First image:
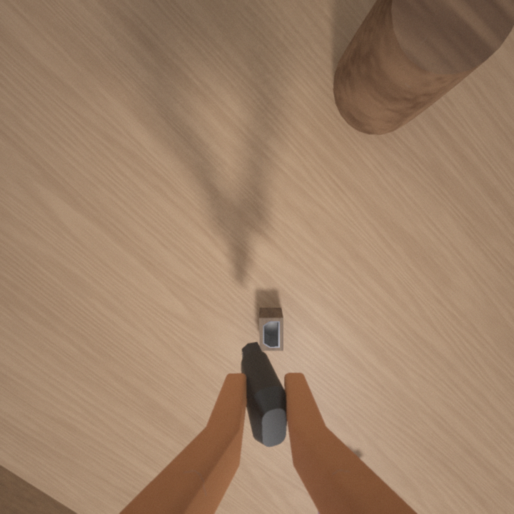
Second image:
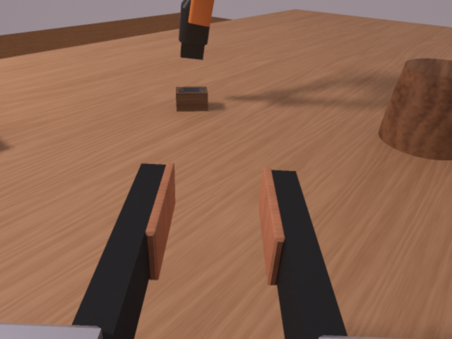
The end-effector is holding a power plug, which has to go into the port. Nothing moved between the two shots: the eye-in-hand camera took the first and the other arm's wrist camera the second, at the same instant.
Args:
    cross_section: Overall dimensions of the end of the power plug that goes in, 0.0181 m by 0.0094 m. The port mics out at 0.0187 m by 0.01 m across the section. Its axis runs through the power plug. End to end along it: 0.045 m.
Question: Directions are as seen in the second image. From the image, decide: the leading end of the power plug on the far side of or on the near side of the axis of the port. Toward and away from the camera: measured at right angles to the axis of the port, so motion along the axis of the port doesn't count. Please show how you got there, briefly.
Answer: The second image: tip at (191, 55), port at (191, 89)
The first image: tip at (249, 357), port at (271, 334)
Let g be the gap along the axis, d the offset away from the second image's camera, and s the offset to the right in the second image
s ≈ 0.7 mm
In the second image it looks 26.8 mm out along the axis: 0.95 g + 0.32 d = 26.8
In the first image it looks -13.4 mm across the axis (right is positive): -1.0 d + 0.07 s = -13.4
Solving: g = 23.7 mm, d = 13.4 mm
Answer: far side

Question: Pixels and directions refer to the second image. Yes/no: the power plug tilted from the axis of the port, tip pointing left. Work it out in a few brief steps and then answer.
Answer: Tip at (191, 55)
20 mm back along its center line: (194, 32)
If it were straight, that would be at (190, 29)
The difference has a component of 3.0 px right
At about 1.3 px/mm, that's 3.0 / 1.3 = 2.3 mm
Its rear end leans asin(2.3 / 20) = 7° that way, so its tip points left
Answer: yes

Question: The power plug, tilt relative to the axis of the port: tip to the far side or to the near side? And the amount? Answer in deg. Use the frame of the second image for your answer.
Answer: 15° to the far side

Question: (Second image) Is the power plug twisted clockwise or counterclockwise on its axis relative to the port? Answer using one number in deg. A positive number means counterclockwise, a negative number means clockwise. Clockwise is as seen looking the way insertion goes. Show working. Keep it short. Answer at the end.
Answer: Across its tip, its midline runs from (180, 54) to (202, 57)
Matched to the port, that would run from (180, 54) to (202, 57)
So it's rolled about 0°
Answer: 0
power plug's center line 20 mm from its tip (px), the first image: (258, 381)
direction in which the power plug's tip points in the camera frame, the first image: [-0.26, -0.06, 0.96]
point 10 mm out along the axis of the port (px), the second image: (191, 77)
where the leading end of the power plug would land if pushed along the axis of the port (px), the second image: (192, 84)
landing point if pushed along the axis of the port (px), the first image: (252, 333)

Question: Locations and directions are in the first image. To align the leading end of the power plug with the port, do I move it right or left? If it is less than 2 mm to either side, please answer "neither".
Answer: right

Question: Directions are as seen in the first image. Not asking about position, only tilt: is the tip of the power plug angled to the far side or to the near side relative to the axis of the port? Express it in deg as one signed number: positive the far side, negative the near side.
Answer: 7

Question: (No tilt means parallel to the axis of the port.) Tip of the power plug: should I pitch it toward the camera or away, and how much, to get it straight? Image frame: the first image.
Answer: Toward, 7°
